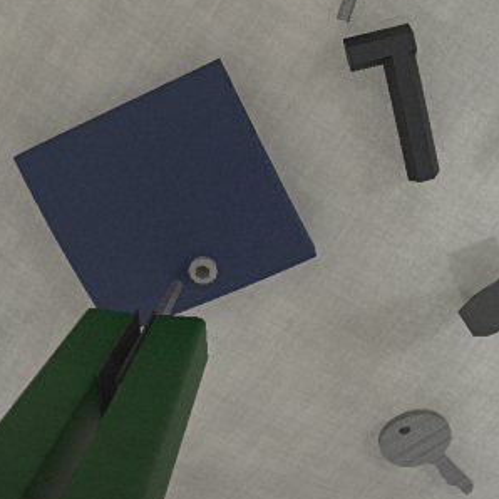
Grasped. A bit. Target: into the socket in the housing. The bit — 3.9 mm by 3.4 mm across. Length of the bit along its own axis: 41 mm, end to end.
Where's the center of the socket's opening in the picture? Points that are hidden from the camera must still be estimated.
(202, 272)
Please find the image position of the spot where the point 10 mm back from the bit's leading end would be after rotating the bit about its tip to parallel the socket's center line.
(171, 299)
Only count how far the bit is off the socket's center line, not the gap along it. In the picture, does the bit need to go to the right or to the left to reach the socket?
It needs to go to the right.
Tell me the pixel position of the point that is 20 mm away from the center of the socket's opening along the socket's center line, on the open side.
(193, 303)
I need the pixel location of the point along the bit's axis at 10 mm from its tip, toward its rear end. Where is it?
(169, 299)
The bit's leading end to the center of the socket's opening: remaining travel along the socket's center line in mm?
0.2 mm
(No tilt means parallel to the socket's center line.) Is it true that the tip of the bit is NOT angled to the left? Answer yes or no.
yes
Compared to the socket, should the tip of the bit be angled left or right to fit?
Left.
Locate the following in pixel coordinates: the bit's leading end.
(177, 284)
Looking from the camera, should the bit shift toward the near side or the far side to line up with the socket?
Near side
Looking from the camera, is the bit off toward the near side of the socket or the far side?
Far side
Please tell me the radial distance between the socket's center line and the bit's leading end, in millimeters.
8.8
